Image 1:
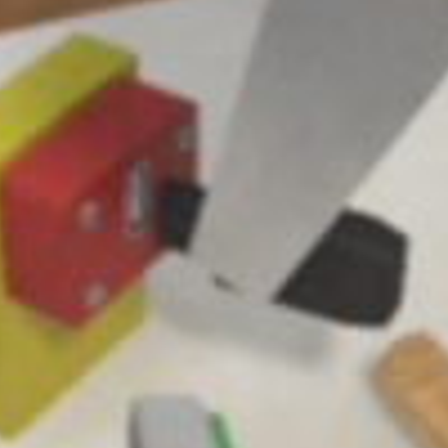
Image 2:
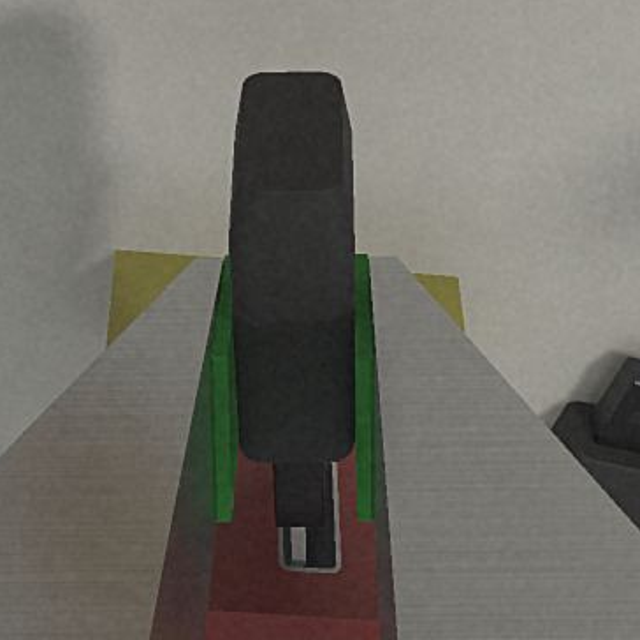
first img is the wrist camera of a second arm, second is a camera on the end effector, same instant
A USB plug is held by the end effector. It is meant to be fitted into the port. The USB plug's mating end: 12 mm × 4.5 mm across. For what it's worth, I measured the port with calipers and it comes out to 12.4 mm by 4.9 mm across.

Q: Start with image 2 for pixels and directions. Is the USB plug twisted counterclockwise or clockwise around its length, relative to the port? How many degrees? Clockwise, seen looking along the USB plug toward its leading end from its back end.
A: 2° clockwise

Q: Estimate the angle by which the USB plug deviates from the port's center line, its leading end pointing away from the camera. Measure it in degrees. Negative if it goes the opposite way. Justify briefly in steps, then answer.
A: If it were straight, the USB plug would be seen about 40° from end-on
It's seen about 39° from end-on
Its back end leans 40 - 39 = 1° closer to the camera, so its leading end points farther from the camera
=> 1

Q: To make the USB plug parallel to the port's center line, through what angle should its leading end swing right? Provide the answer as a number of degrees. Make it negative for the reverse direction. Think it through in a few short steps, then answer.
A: Leading end at [300, 475]
30 mm back along its center line: [294, 241]
If it were straight, that would be at [346, 242]
The difference has a component of 51.2 px left
At about 11.85 px/mm, that's 51.2 / 11.85 = 4.3 mm
Its back end leans asin(4.3 / 30) = 8° that way, so its leading end points right
=> -8

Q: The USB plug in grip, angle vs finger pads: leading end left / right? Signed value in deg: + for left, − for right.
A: 0

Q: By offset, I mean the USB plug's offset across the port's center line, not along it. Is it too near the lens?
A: No

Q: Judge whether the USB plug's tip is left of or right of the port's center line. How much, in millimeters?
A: 1.4 mm left

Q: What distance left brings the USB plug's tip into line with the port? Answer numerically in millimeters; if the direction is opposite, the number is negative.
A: -1.4
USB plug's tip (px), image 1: [159, 210]
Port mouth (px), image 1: [137, 200]
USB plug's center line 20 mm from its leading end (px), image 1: [269, 243]
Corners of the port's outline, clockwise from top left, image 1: [128, 178], [145, 163], [147, 223], [130, 237]
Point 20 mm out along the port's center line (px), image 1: [238, 243]
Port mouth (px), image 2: [308, 512]
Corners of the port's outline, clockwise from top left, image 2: [282, 458], [332, 461], [336, 569], [283, 566]
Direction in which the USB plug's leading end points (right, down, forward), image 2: [0.01, 0.82, 0.57]
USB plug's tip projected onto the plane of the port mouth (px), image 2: [295, 500]
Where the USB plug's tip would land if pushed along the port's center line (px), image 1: [142, 203]

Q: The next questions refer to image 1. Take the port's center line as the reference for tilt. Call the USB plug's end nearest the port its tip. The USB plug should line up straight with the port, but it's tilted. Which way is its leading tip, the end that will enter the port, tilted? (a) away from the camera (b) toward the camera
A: b

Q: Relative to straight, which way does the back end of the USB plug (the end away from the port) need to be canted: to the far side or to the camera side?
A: Camera side

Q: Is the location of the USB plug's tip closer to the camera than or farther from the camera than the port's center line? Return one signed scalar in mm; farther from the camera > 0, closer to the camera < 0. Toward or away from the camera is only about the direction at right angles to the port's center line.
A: 1.7

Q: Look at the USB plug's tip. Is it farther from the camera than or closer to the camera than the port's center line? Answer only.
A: Farther
